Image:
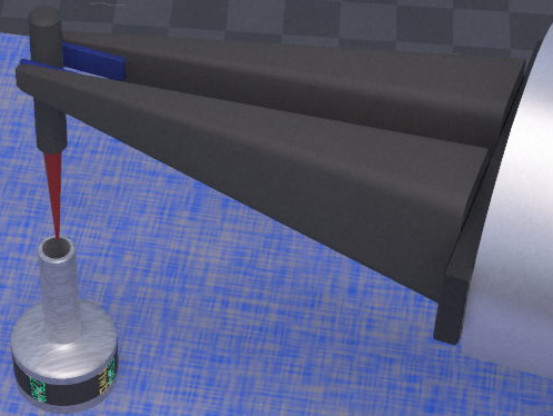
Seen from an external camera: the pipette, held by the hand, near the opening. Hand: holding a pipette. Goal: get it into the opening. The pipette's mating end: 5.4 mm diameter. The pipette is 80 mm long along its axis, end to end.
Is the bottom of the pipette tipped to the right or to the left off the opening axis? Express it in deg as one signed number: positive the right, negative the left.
-1
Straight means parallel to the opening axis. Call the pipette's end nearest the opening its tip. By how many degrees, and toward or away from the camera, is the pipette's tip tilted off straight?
2 degrees, toward the camera.
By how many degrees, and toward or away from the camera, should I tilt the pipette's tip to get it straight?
2 degrees, away from the camera.
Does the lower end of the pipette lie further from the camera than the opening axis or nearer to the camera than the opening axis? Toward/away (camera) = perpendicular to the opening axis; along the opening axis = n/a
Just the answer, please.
Further
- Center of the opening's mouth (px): x=56, y=247
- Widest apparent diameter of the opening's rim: 29 px
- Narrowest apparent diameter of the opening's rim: 21 px
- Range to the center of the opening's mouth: 50.6 cm
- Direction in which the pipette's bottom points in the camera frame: [-0.03, 0.70, 0.71]
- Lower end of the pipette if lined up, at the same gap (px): x=56, y=245
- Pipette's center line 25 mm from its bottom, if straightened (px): x=52, y=176
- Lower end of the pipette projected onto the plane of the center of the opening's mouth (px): x=57, y=241
